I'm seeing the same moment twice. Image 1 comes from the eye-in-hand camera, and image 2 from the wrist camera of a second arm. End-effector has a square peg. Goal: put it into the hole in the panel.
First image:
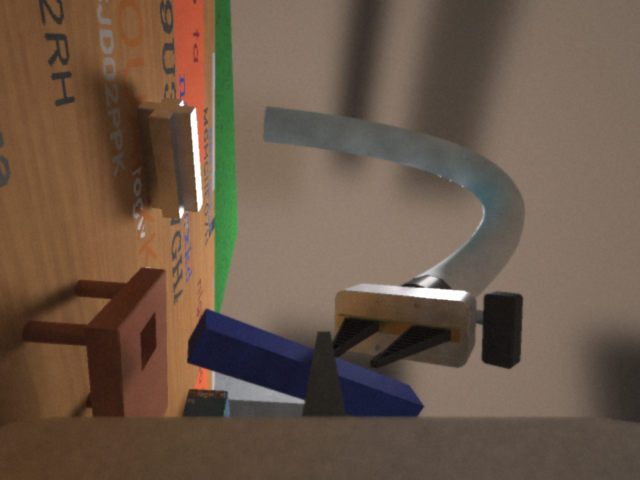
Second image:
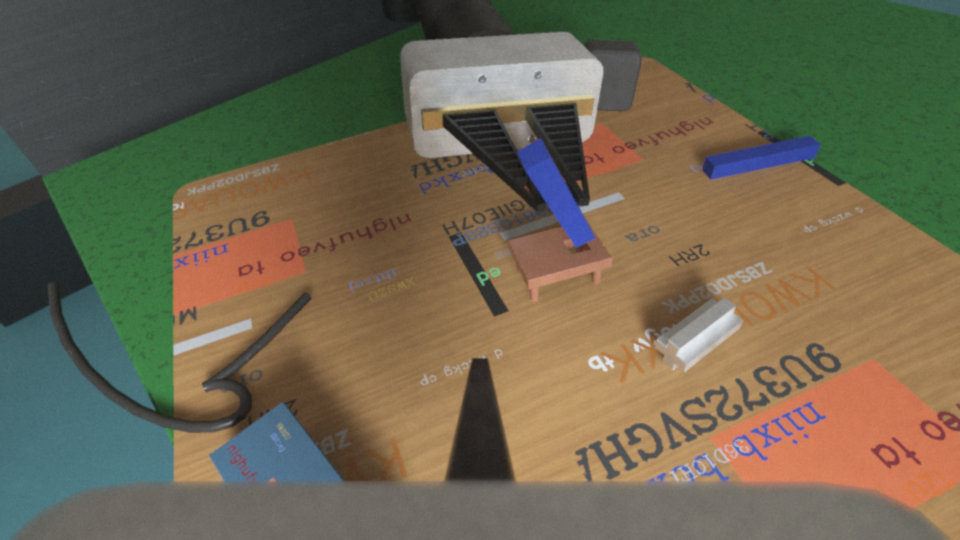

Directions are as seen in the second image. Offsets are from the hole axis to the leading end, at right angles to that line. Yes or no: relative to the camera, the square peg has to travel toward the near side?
No
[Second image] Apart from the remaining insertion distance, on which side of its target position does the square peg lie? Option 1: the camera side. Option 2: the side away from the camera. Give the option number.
1
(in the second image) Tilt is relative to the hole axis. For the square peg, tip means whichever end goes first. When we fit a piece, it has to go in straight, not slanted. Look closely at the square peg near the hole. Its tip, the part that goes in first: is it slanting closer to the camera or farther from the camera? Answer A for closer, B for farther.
B
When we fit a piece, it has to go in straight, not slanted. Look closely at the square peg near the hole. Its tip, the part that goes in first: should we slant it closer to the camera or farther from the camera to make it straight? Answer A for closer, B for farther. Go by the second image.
A
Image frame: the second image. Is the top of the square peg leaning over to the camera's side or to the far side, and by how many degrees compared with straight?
To the camera's side, 22.0 degrees.
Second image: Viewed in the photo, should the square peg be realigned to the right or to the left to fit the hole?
Left
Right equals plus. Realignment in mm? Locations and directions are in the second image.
-2 mm
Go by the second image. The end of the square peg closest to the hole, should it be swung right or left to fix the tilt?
It should be swung left.
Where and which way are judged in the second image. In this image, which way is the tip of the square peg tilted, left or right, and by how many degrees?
Right, 17.0 degrees
